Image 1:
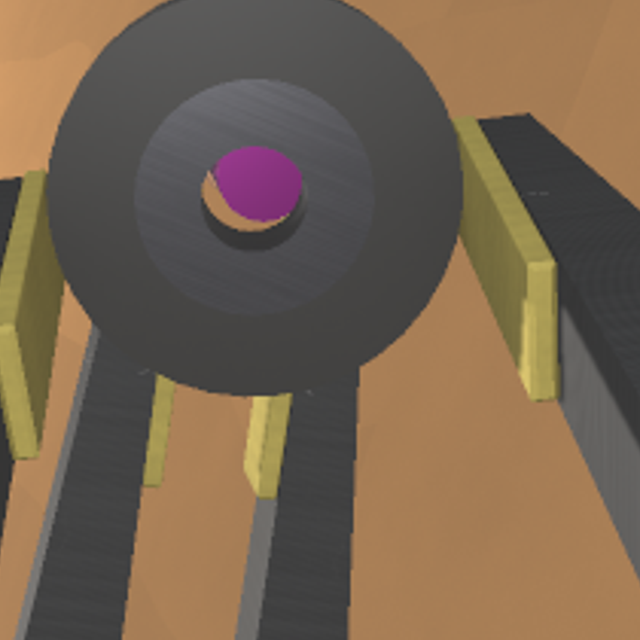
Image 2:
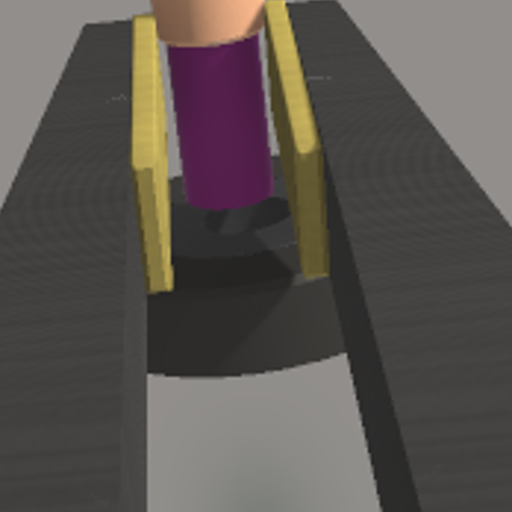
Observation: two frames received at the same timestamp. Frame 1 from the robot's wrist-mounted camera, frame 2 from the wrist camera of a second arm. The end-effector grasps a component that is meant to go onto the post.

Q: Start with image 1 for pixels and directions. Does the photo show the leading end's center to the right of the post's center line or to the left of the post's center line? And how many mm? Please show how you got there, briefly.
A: Leading end at (251, 181), post at (264, 175)
Gap along the axis ≈ 2.7 mm
Pushed straight on, it lands at (248, 177)
Its miss has a component of 16.3 px left
Scale that way ≈ 9.45 px/mm
Offset = 16.3 / 9.45 = 1.7 mm
Answer: left, 1.7 mm
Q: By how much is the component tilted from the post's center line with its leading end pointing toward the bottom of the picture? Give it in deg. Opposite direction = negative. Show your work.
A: Leading end at (251, 181)
10 mm back along its center line: (254, 200)
If it were straight, that would be at (262, 199)
The difference has a component of 1.9 px toward the bottom of the picture
At about 10.13 px/mm, that's 1.9 / 10.13 = 0.2 mm
Its rear end leans asin(0.2 / 10) = 1° that way, so its leading end points toward the top of the picture
Answer: -1
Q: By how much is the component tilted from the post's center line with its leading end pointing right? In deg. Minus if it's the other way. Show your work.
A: Leading end at (251, 181)
10 mm back along its center line: (254, 200)
If it were straight, that would be at (262, 199)
The difference has a component of 8.0 px left
At about 10.2 px/mm, that's 8.0 / 10.2 = 0.8 mm
Its rear end leans asin(0.8 / 10) = 5° that way, so its leading end points right
Answer: 5
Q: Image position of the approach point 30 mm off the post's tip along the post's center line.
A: (304, 233)
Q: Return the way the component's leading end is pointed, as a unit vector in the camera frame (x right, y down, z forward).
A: [0.03, -0.30, 0.95]
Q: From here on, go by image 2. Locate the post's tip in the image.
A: (229, 192)
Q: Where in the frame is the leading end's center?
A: (247, 214)
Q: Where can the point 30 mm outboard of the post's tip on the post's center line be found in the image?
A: (256, 428)
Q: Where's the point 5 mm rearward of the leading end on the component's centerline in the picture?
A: (255, 256)
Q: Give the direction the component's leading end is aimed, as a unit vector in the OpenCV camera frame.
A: [-0.21, -0.92, -0.34]
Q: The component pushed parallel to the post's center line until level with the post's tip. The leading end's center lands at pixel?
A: (245, 191)
